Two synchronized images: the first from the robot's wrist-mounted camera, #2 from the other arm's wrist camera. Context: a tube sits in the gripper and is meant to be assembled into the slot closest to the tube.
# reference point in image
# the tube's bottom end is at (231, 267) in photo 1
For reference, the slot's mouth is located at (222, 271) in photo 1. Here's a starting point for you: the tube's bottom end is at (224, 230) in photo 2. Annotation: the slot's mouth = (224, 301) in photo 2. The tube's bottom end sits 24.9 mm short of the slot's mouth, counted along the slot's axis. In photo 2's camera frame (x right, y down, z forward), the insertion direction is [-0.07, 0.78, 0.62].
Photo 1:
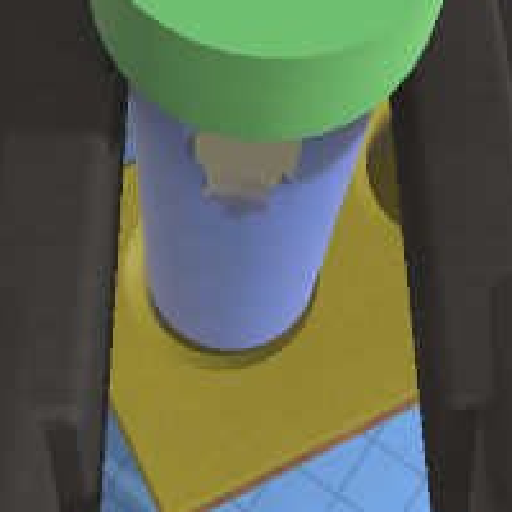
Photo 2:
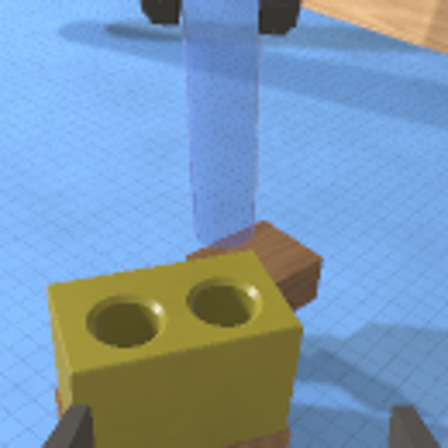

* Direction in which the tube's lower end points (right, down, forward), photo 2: [-0.01, 0.72, 0.69]
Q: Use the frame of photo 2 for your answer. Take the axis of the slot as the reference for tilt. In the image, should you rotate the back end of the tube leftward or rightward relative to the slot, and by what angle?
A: Rightward, 4°
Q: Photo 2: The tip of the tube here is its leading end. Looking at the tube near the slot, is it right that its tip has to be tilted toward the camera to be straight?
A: Yes
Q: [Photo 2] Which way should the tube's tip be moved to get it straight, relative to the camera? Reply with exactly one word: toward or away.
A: toward
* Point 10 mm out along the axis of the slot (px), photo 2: (226, 275)
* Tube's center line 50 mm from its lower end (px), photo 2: (222, 73)
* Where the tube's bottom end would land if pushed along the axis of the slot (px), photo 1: (238, 291)
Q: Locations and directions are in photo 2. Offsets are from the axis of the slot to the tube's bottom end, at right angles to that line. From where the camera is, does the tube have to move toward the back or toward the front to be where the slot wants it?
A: front
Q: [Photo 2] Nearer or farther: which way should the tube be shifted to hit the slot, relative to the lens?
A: Nearer
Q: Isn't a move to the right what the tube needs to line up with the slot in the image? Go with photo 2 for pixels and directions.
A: Yes
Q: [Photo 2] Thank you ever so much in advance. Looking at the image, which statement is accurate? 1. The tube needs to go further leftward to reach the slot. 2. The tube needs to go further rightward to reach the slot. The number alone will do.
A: 2
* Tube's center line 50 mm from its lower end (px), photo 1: (247, 127)
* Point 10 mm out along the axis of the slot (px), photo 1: (218, 261)
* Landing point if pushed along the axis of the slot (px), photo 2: (219, 295)
